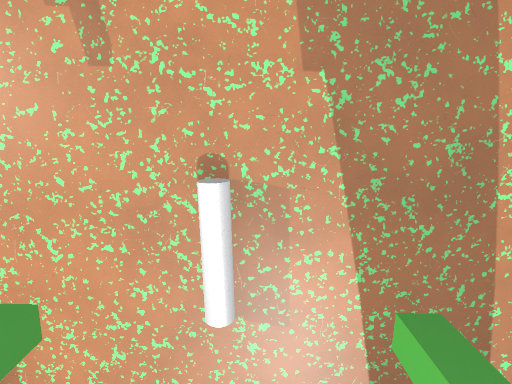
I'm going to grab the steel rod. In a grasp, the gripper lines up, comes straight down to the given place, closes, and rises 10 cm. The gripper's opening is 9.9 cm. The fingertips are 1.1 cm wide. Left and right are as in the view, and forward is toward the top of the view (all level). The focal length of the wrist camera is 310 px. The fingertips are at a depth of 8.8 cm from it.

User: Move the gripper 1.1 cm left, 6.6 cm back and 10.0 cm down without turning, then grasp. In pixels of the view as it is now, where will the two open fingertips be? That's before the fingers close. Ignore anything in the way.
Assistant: (145, 318) and (299, 322)

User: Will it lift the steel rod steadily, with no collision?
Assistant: Yes.
